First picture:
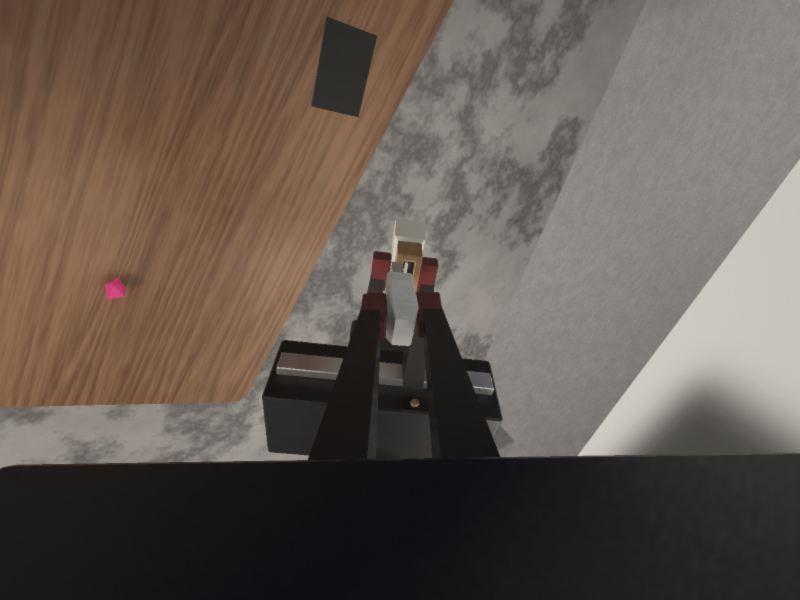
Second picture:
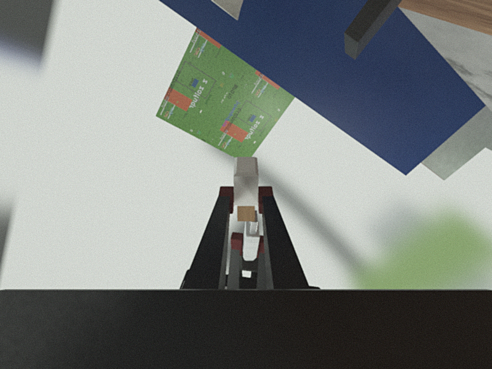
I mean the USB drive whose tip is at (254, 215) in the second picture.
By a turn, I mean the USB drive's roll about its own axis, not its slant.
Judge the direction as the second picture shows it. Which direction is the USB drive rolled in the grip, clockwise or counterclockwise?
counterclockwise
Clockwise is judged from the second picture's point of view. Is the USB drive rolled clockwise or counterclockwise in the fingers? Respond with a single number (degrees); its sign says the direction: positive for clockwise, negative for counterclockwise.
-9
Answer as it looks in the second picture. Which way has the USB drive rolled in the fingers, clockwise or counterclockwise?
counterclockwise
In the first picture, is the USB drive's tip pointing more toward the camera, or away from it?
away
